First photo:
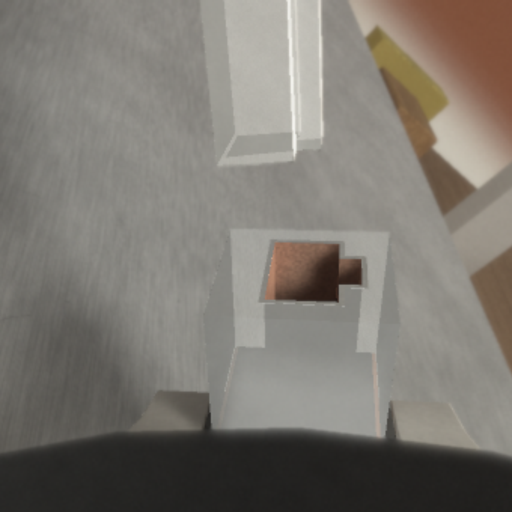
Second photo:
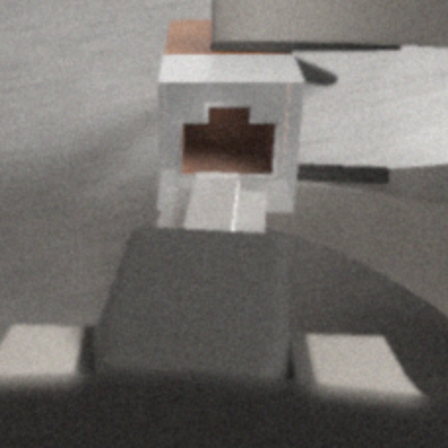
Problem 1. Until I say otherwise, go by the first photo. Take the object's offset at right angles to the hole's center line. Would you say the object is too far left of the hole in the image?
Yes
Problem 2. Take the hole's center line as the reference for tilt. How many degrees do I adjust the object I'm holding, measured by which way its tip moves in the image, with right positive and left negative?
-3°
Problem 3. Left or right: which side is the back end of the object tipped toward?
Left
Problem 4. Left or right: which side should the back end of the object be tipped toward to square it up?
Right
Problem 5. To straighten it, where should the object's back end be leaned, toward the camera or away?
It should be leaned toward the camera.
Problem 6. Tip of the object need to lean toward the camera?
No
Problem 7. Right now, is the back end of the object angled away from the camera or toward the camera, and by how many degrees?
Away from the camera, 5 degrees
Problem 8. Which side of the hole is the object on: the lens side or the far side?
the far side
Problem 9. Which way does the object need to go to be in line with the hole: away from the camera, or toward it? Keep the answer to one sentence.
It needs to go toward the camera.
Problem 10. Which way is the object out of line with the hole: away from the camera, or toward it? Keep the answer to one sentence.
It is out of line away from the camera.
